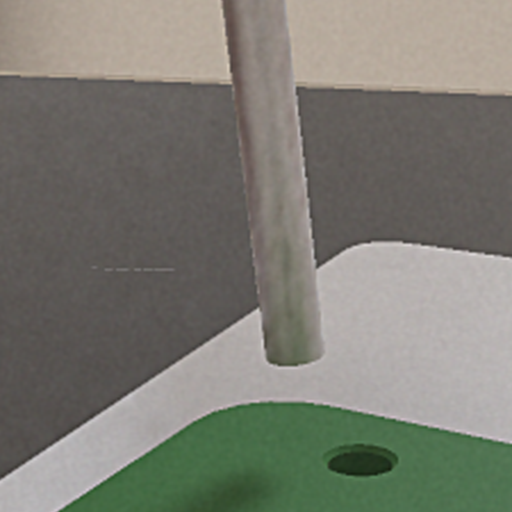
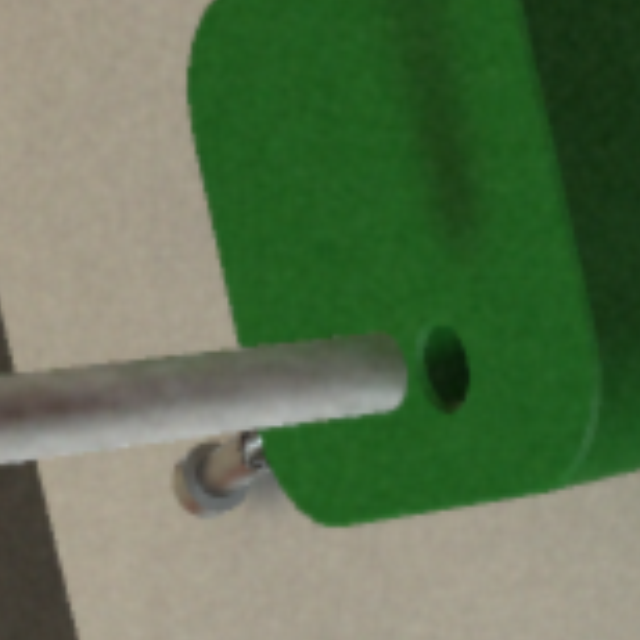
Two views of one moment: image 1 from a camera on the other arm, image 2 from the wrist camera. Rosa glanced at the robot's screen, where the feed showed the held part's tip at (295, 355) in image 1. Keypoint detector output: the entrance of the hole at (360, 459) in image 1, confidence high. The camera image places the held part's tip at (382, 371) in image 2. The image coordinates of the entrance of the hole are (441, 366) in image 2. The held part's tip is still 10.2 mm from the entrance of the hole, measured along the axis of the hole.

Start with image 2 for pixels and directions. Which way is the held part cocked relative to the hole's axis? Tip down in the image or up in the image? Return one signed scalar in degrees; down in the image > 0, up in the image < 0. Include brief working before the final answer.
Tip at (382, 371)
20 mm back along its center line: (162, 399)
If it were straight, that would be at (153, 418)
The difference has a component of 16.5 px up in the image
At about 13.78 px/mm, that's 16.5 / 13.78 = 1.2 mm
Its rear end leans asin(1.2 / 20) = 3° that way, so its tip points down in the image
Answer: 3

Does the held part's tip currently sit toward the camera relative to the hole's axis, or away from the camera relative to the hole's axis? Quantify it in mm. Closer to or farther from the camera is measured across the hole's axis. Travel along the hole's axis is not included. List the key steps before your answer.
Image 2: tip at (382, 371), hole at (441, 366)
Image 1: tip at (295, 355), hole at (360, 459)
Let g be the gap along the axis, d the offset away from image 2's camera, and s the offset downward in image 2
s ≈ -0.5 mm
In image 2 it looks 4.5 mm out along the axis: 0.84 g + 0.54 d = 4.5
In image 1 it looks -6.8 mm across the axis (right is positive): 0.88 d + 0.48 s = -6.8
Solving: g = 10.1 mm, d = -7.5 mm
Answer: 7.5 mm toward

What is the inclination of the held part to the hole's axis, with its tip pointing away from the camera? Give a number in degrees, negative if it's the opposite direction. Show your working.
Tip at (382, 371)
20 mm back along its center line: (162, 399)
If it were straight, that would be at (153, 418)
The difference has a component of 10.8 px toward the camera
At about 5.84 px/mm, that's 10.8 / 5.84 = 1.8 mm
Its rear end leans asin(1.8 / 20) = 5° that way, so its tip points away from the camera
Answer: 5

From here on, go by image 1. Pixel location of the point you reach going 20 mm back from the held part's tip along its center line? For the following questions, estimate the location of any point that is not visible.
(273, 167)

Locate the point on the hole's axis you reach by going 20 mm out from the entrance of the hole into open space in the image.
(362, 275)

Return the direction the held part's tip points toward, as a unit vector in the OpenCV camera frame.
[0.10, 0.94, 0.33]

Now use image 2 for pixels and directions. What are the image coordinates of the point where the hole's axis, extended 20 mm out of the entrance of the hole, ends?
(230, 409)

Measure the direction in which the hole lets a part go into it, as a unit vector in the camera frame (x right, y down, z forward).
[0.88, -0.18, 0.44]

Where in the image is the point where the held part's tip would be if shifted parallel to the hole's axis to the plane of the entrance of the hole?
(490, 350)

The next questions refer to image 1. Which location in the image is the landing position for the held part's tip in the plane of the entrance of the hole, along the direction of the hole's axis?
(295, 446)
